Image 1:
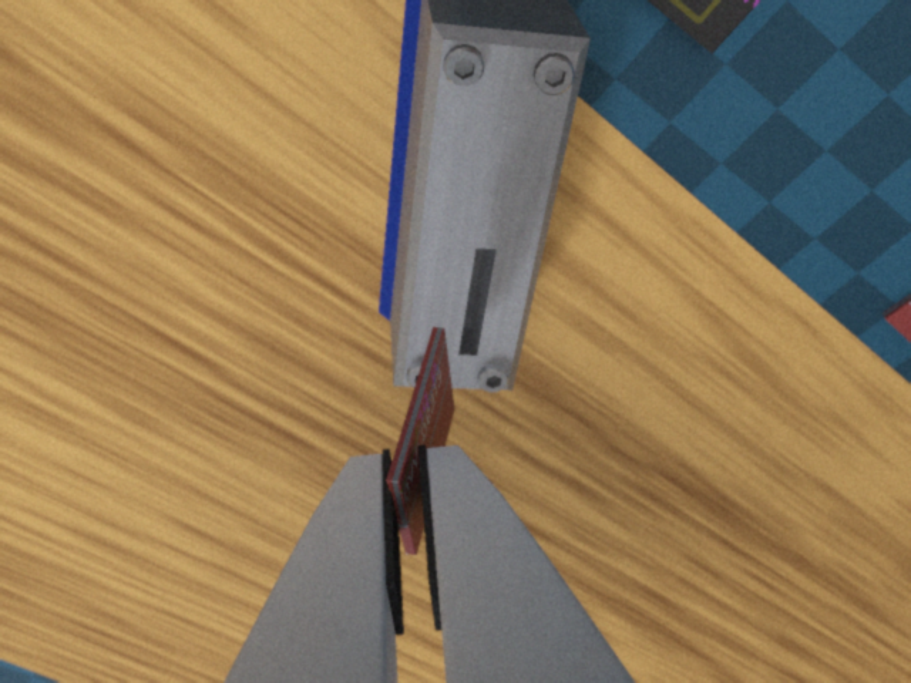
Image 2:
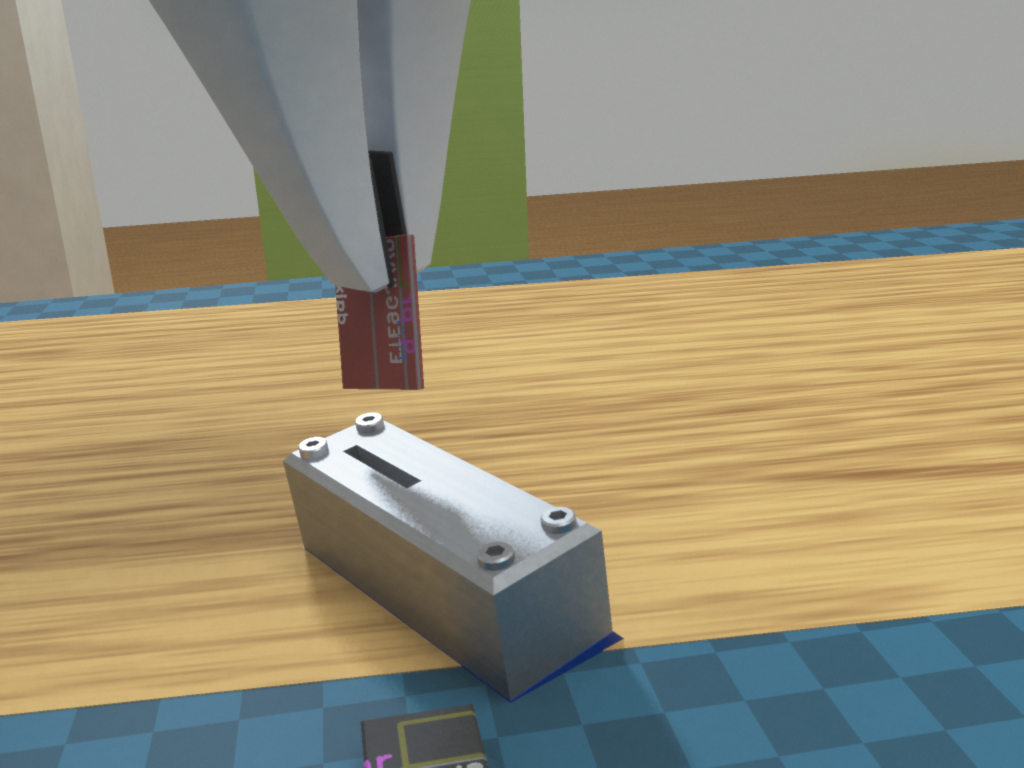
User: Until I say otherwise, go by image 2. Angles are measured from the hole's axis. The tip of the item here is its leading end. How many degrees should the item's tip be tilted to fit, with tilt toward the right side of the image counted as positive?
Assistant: 7°

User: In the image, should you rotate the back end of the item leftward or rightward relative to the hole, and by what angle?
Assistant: Leftward, 7°

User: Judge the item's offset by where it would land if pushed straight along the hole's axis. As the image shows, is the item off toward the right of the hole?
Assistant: Yes

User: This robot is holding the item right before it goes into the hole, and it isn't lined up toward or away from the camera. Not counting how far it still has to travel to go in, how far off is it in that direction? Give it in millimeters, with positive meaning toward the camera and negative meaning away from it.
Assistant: -7.8 mm

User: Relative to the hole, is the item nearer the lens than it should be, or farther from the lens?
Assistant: Farther

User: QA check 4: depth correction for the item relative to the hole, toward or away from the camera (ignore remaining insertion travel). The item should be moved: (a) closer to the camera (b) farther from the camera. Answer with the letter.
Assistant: a

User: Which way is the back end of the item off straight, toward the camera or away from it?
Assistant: Away from the camera, by 19°.

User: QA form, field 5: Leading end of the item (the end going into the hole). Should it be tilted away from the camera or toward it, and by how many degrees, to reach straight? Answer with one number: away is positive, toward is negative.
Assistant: 19°

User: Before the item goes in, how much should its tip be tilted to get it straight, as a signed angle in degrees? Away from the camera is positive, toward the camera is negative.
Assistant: +19°
